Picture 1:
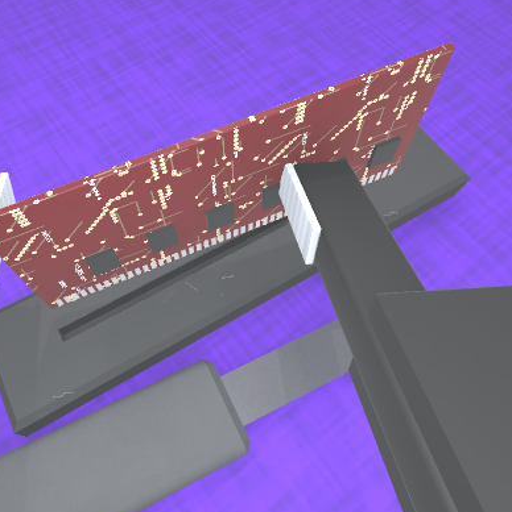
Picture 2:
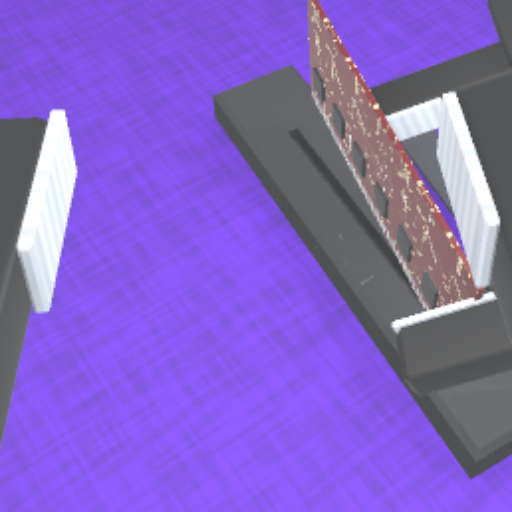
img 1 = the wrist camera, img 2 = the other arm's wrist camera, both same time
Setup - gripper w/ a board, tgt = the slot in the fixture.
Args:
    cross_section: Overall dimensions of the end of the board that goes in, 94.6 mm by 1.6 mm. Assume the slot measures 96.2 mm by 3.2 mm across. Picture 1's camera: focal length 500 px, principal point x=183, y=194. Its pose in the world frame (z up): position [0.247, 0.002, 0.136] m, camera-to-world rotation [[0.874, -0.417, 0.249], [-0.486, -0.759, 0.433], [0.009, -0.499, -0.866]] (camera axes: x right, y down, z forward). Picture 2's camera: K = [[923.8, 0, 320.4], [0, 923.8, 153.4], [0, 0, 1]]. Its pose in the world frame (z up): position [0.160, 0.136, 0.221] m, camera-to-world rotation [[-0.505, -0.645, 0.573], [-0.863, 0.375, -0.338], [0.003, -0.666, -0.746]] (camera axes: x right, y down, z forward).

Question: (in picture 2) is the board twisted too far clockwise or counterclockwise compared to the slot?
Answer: clockwise

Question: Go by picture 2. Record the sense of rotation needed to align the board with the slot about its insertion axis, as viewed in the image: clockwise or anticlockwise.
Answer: anticlockwise

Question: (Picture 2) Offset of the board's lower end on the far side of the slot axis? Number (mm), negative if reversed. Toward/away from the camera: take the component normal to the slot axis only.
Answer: -0.2

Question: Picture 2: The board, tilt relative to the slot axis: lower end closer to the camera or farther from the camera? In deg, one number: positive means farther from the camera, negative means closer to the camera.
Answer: 6.4

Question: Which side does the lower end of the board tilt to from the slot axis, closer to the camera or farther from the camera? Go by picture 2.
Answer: farther

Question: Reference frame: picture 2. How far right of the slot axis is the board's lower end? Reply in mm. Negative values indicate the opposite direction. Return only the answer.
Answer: 0.6

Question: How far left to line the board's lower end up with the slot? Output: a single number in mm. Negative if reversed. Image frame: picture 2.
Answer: 0.6

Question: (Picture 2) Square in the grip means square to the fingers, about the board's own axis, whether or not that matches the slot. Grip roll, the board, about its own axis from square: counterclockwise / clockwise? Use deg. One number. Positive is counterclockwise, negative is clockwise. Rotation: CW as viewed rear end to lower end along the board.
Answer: 16.7

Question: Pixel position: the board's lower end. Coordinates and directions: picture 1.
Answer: x=230, y=235

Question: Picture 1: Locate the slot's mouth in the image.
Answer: x=228, y=247

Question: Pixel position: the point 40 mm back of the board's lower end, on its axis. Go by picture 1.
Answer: x=225, y=139

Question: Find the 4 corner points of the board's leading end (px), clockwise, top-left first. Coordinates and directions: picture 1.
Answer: x=60, y=299, x=384, y=171, x=388, y=176, x=61, y=305

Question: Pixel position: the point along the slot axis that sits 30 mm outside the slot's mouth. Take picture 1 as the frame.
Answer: x=239, y=191

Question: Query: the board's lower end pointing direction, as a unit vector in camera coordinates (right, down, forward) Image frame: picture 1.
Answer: [0.10, 0.52, 0.85]

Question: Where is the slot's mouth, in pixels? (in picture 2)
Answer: x=376, y=237

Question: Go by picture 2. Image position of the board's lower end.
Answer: x=379, y=219

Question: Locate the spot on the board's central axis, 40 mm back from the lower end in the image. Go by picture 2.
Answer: x=384, y=130

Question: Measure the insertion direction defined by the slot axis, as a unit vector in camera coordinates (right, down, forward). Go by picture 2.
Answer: [0.00, 0.67, 0.75]

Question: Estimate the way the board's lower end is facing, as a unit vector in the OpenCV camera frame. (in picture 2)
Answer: [0.02, 0.58, 0.81]

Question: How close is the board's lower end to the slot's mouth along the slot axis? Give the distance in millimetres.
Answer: 8.8 mm

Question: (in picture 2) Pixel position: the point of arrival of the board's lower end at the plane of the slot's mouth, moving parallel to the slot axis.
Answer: x=378, y=238

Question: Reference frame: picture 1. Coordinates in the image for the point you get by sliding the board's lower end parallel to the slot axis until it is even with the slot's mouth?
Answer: x=227, y=249

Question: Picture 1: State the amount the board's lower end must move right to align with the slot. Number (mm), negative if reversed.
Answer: 0.1
